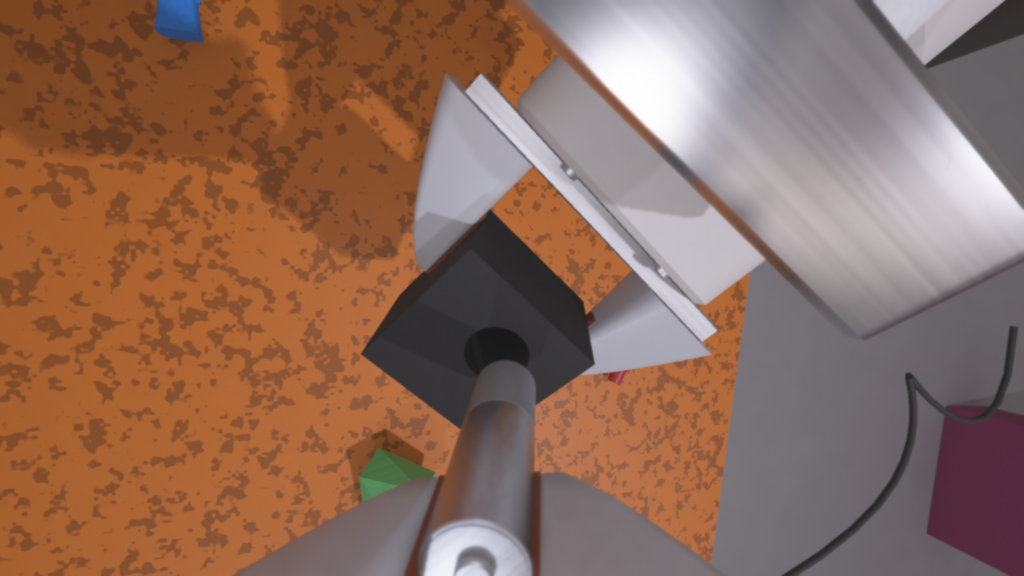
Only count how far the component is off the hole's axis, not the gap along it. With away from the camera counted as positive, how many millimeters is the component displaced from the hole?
2.5 mm

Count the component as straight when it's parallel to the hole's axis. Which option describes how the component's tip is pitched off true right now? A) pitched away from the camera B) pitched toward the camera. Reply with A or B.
A

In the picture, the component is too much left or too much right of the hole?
Too much right

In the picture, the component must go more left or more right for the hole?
More left

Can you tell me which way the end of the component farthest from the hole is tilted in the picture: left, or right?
Left
